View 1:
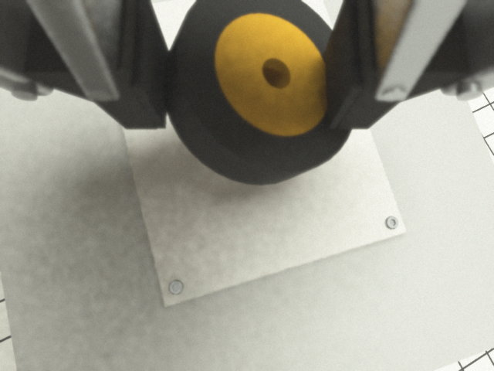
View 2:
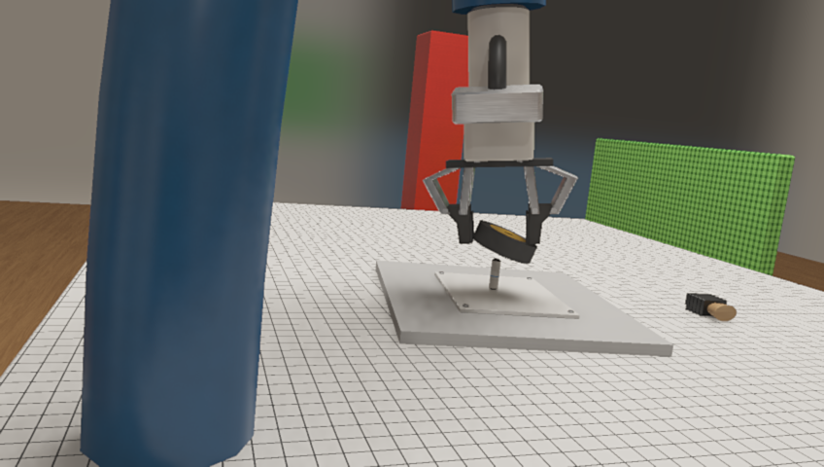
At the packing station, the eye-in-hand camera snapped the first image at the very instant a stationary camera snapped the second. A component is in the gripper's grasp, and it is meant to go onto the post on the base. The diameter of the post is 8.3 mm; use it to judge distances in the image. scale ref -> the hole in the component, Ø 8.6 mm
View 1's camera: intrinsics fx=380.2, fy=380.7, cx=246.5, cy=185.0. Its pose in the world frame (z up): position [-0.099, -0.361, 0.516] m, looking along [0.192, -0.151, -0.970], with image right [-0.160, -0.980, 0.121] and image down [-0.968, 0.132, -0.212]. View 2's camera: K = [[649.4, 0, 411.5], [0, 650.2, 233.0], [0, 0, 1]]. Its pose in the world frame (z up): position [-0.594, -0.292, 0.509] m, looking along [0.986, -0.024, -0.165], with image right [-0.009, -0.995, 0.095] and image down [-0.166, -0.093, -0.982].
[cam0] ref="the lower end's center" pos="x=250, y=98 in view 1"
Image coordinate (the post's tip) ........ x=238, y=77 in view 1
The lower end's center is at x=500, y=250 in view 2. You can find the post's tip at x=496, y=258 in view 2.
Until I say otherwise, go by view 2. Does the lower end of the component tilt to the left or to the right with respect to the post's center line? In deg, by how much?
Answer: left, 17.9°
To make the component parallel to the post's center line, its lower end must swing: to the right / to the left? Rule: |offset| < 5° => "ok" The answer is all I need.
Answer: right
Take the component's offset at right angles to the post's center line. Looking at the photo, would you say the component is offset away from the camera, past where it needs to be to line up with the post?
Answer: No
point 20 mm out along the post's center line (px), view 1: x=246, y=42
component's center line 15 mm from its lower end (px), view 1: x=274, y=75
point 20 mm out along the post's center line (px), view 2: x=499, y=235
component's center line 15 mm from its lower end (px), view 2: x=508, y=234
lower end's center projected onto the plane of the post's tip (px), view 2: x=499, y=261
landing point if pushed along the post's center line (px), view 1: x=246, y=111
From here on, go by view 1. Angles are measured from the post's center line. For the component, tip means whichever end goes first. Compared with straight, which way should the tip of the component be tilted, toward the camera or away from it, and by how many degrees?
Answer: Away from the camera, 5.1°
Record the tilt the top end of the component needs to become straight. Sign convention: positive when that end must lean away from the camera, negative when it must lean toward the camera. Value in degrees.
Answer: -5.1°
